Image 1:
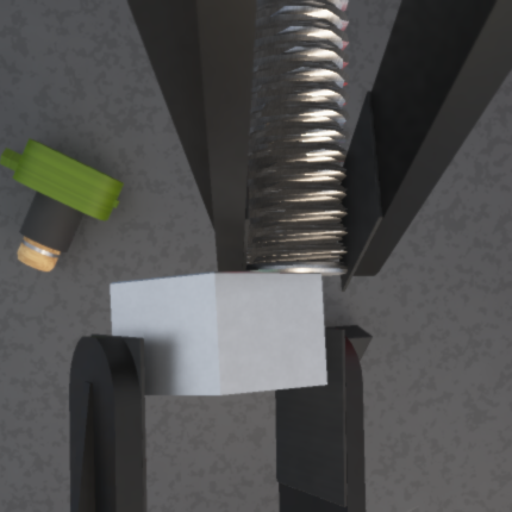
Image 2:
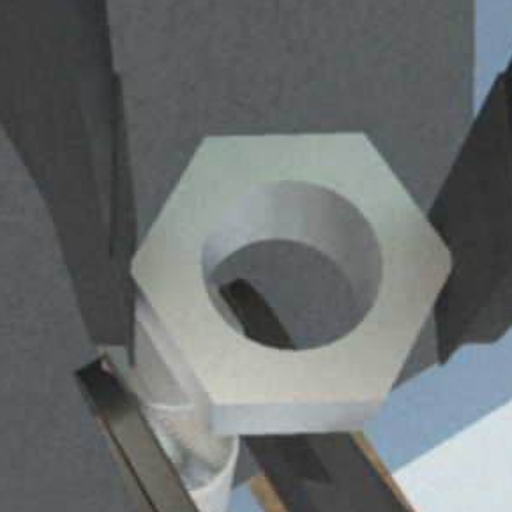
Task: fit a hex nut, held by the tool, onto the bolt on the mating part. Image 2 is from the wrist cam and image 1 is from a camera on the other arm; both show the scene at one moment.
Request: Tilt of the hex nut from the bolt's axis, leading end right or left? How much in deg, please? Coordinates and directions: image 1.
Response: 2.0° left
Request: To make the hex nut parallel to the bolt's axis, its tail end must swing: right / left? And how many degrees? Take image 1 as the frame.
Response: 2.0° left
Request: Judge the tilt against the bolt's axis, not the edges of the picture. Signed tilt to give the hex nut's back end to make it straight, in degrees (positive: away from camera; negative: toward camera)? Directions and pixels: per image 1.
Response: +2.7°
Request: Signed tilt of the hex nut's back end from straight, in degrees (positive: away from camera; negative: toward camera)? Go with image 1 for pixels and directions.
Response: -2.7°
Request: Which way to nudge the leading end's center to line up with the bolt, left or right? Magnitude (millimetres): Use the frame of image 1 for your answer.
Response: 15.5 mm right
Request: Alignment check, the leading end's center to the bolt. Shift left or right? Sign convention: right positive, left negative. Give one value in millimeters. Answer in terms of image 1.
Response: 15.5
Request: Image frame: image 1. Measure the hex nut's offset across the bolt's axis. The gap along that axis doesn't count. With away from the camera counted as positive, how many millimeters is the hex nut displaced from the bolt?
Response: -5.9 mm
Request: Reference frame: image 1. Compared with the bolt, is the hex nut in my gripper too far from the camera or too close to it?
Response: It's too close to the camera.
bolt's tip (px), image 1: (293, 274)
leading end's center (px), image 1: (216, 282)
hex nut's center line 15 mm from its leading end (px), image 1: (220, 358)
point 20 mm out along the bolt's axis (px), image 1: (294, 371)
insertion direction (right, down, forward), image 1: [-0.02, -1.00, -0.02]
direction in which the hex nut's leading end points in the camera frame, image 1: [-0.05, -1.00, 0.02]
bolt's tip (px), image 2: (174, 339)
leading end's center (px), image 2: (278, 312)
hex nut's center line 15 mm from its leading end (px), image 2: (288, 278)
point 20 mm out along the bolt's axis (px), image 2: (173, 287)
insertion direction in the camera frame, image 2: [-0.01, 0.30, 0.95]
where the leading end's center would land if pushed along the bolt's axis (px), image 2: (277, 316)
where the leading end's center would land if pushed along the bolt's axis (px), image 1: (216, 274)
